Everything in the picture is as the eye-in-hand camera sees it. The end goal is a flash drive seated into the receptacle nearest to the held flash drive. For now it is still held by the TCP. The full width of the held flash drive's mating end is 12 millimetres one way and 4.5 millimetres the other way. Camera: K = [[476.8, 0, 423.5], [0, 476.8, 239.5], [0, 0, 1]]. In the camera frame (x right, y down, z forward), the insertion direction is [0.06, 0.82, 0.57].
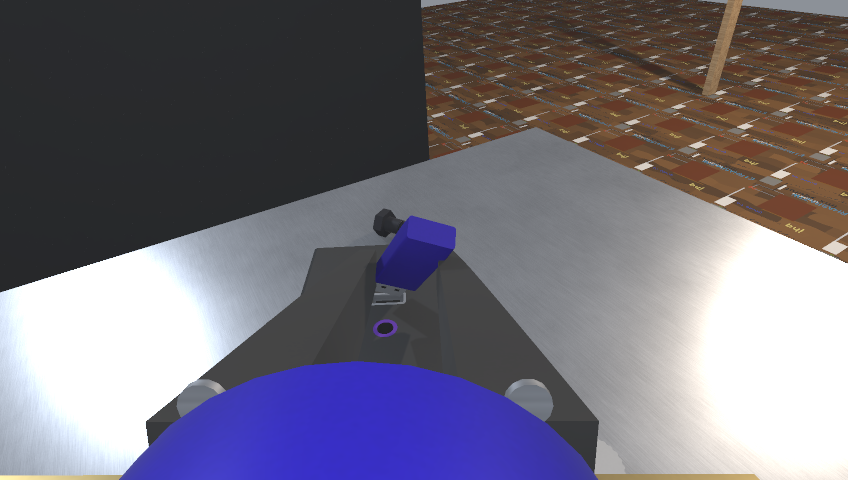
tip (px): (386, 288)
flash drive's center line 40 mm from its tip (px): (422, 244)
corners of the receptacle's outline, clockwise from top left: (372, 295), (403, 293), (403, 302), (371, 303)
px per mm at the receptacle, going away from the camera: 1.7
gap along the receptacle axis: 4.6 mm
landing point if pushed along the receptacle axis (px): (387, 297)
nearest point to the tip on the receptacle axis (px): (386, 289)

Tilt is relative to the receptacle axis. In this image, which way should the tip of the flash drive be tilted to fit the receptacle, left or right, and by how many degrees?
Right, 19 degrees

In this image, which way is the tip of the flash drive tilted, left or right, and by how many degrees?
Left, 19 degrees

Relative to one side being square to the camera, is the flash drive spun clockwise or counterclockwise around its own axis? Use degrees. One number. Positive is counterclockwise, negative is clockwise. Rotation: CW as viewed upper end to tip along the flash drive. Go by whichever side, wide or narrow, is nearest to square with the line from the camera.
+29

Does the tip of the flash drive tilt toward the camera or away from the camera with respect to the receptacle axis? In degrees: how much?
away, 31°

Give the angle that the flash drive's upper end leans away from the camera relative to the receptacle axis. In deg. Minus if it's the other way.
-31

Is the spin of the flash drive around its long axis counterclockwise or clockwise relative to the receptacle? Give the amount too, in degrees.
clockwise, 1°
